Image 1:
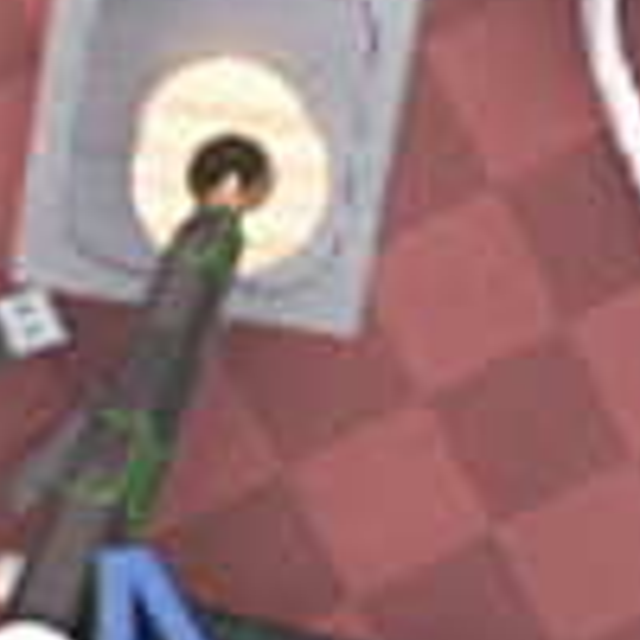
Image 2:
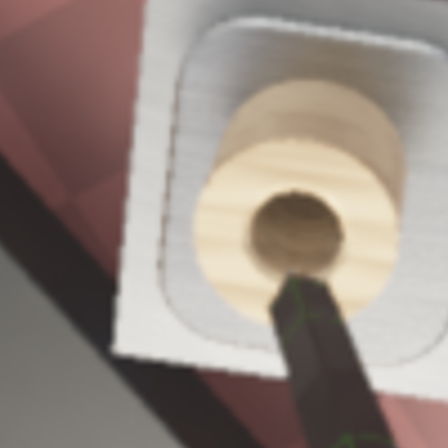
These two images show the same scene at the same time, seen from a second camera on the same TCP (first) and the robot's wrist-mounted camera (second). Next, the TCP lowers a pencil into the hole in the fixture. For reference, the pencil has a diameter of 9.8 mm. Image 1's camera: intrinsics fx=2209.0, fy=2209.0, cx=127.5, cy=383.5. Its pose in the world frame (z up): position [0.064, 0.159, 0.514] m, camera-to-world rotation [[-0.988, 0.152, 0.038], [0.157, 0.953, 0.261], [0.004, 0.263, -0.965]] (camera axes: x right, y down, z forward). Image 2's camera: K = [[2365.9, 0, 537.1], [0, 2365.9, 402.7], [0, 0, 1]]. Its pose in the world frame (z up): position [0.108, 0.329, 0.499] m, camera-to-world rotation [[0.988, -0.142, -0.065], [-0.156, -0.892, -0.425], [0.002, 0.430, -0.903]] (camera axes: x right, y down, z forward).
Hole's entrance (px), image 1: (230, 180)
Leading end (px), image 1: (233, 180)
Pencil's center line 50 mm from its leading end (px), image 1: (179, 312)
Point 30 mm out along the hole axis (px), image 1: (241, 219)
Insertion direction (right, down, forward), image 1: [0.00, -0.26, 0.96]
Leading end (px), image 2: (290, 271)
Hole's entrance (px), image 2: (296, 236)
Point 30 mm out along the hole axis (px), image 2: (274, 324)
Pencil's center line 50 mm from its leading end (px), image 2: (326, 371)
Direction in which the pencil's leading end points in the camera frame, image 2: [-0.18, -0.28, 0.94]
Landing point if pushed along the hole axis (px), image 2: (296, 246)
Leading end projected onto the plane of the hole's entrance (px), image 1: (230, 169)
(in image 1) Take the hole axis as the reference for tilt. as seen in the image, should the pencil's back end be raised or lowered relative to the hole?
it should be raised.
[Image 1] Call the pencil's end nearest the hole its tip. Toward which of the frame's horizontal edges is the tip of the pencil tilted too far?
Toward the top edge
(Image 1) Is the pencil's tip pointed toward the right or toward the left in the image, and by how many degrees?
Toward the right, 10.2°
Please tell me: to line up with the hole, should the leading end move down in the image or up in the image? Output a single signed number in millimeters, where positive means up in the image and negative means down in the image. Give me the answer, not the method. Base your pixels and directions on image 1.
-1.5
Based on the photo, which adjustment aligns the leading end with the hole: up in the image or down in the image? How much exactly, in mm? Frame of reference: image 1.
Down, 1.5 mm
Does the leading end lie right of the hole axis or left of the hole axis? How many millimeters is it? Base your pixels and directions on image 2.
Right, 0.4 mm
